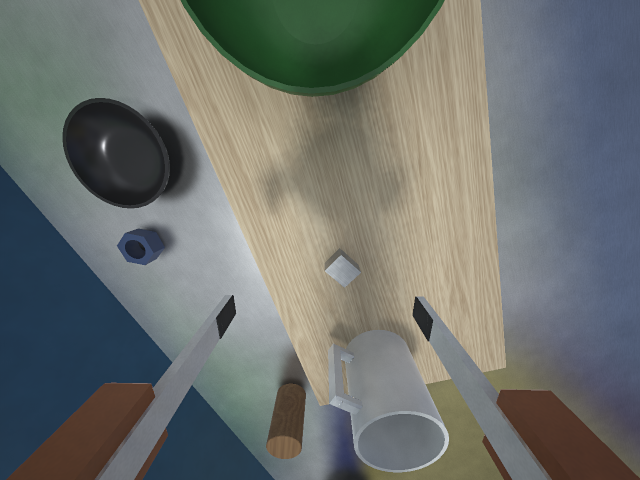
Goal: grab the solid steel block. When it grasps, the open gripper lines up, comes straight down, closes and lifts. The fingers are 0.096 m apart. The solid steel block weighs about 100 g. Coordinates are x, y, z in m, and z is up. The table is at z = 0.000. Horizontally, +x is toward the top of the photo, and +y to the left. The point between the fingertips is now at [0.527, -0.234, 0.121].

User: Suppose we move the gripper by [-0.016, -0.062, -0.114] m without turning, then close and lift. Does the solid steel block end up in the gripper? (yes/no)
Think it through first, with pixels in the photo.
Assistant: Open fingertips: [336, 253] and [428, 253]
Their height above the table: 0.006 m
Way in: a finger hits the solid steel block at [337, 263].
Answer: no

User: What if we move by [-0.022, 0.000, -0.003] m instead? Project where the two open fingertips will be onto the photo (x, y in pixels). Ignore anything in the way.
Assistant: [241, 332] and [406, 334]

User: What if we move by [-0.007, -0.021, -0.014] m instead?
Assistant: [280, 301] and [438, 302]

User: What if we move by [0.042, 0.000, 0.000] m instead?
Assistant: [224, 230] and [425, 231]

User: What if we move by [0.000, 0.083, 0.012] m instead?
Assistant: [61, 316] and [252, 318]

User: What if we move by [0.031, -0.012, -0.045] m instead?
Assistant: [272, 227] and [412, 227]

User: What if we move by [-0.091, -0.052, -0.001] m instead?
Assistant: [329, 419] and [473, 422]

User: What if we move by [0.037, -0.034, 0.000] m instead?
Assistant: [294, 239] and [495, 240]
